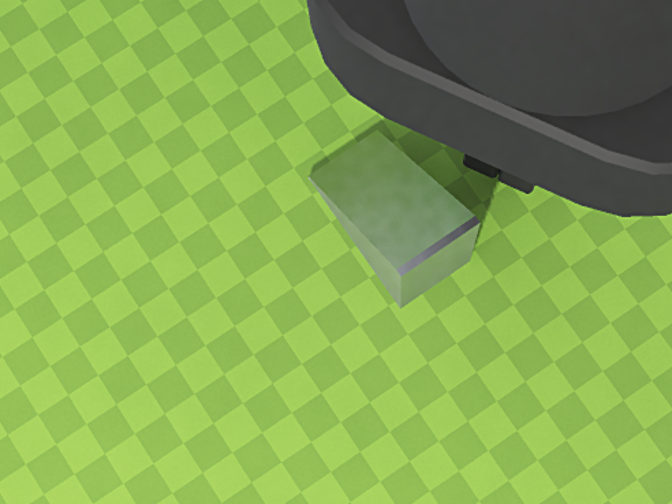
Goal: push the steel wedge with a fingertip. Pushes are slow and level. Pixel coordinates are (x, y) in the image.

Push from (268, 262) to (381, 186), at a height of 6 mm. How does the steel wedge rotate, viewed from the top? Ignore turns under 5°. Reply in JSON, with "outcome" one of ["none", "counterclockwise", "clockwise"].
{"outcome": "clockwise"}

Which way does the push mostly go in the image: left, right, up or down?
right
